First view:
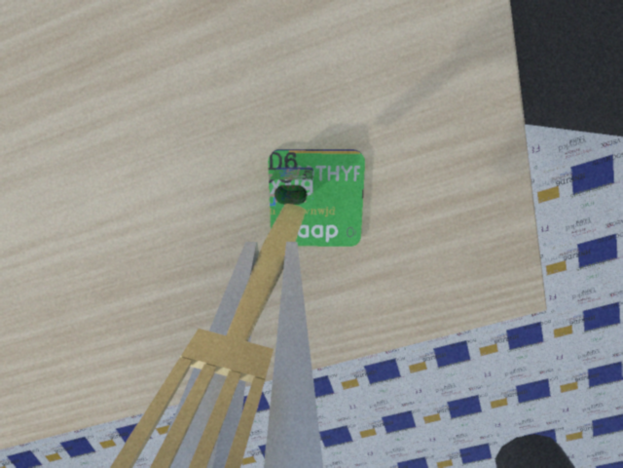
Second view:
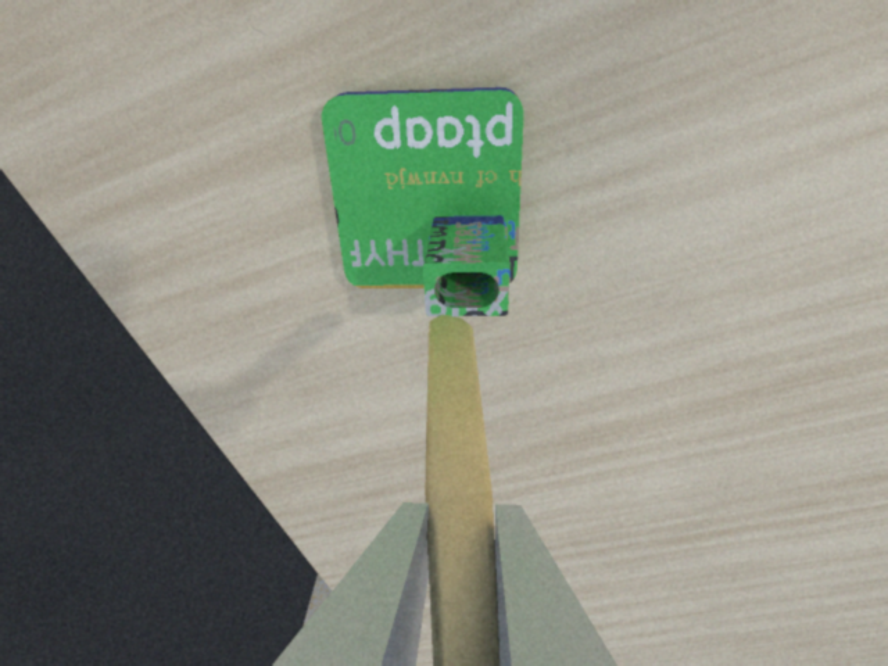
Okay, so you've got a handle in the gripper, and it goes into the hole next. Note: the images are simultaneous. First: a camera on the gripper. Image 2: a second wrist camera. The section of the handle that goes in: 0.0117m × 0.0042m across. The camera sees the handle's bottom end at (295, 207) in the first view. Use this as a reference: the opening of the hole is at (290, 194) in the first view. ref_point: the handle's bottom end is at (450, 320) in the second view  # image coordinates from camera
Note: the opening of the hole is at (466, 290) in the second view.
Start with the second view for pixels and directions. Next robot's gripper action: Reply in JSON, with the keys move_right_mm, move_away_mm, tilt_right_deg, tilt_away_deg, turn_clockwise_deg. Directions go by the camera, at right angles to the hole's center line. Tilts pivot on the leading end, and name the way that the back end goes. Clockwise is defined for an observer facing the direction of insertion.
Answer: {"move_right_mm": 3.9, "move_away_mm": 1.4, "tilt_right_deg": -4, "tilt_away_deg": 0, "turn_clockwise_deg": -15}

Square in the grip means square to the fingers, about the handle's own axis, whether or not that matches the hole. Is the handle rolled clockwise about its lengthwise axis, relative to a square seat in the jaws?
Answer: Yes
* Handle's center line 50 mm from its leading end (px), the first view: (280, 241)
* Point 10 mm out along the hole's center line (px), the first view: (289, 199)
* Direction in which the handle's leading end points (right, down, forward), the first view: [0.08, -0.34, 0.94]
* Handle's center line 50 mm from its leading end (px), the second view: (457, 459)
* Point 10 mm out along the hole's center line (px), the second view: (465, 306)
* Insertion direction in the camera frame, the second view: [0.06, -0.52, 0.85]
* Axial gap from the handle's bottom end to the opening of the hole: 20.5 mm
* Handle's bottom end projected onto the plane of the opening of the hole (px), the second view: (453, 285)
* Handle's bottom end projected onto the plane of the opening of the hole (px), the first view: (297, 197)

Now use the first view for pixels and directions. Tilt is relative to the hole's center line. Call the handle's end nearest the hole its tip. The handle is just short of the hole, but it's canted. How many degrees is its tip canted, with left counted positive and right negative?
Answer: -4°
